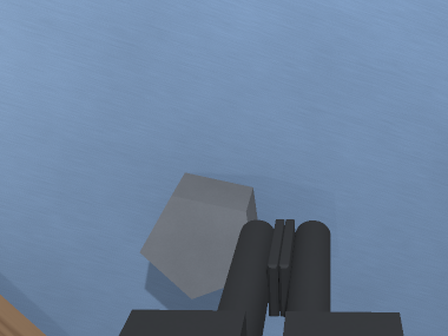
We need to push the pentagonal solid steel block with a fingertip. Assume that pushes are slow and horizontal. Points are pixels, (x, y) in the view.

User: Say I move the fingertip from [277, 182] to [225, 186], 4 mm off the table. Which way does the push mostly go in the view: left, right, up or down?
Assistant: left

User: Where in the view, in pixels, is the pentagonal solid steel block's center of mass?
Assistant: [206, 234]

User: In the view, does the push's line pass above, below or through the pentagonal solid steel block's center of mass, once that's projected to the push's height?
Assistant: Above it

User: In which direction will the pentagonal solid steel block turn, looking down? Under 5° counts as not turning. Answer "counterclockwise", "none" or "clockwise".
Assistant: counterclockwise
